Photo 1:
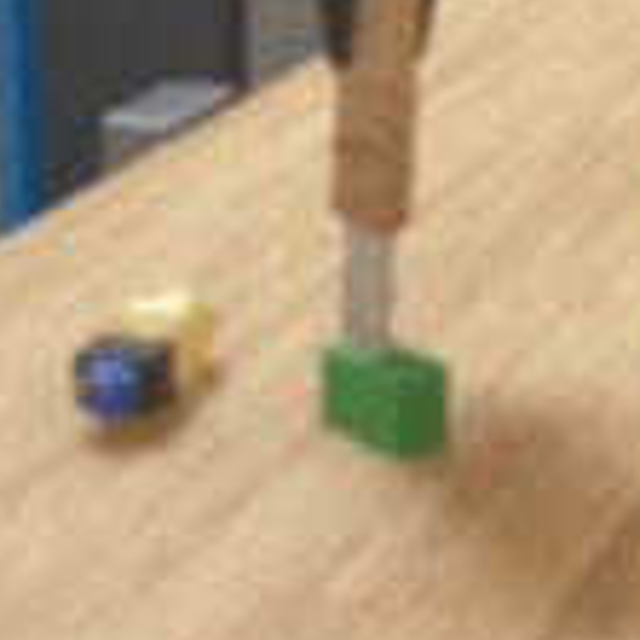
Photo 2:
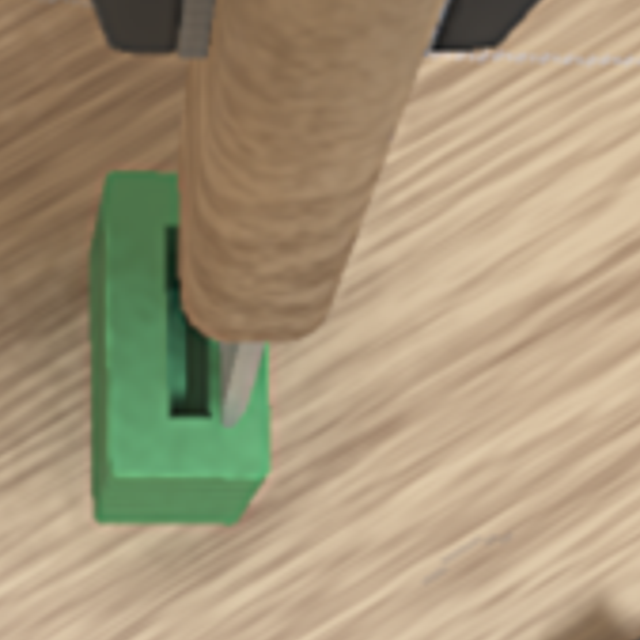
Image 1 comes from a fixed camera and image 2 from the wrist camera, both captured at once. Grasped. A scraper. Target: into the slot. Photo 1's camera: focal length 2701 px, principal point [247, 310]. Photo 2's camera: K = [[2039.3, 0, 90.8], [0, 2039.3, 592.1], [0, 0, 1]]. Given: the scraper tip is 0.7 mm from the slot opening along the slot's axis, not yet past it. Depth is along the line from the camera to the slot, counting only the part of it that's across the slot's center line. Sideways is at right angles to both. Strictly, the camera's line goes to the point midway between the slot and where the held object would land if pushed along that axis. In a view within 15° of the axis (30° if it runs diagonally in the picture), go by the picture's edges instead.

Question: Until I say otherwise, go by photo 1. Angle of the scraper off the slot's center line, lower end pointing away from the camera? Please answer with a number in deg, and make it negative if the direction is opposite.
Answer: -2

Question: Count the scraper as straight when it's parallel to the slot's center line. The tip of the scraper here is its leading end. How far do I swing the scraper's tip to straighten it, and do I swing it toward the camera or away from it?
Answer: 2°, away from the camera

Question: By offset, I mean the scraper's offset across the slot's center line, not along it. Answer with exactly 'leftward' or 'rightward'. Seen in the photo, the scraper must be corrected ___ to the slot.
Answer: rightward

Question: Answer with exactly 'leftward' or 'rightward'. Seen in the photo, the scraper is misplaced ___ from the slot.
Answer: leftward

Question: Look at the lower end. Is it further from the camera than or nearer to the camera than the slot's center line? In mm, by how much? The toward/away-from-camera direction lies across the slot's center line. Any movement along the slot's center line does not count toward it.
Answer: 0.1 mm further
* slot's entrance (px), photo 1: [384, 354]
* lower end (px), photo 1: [364, 351]
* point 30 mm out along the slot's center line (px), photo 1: [382, 232]
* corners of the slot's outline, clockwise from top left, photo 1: [351, 345], [366, 341], [417, 363], [402, 367]
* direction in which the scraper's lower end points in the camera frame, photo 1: [-0.03, 0.96, 0.28]
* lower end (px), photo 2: [225, 346]
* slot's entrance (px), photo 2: [187, 321]
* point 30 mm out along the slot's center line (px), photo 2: [231, 206]
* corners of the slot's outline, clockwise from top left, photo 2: [164, 225], [206, 226], [211, 418], [168, 418]
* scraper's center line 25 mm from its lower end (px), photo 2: [246, 255]
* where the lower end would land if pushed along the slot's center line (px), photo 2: [224, 348]
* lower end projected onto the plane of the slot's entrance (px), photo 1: [364, 354]

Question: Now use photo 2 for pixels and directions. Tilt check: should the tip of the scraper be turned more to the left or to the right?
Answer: left
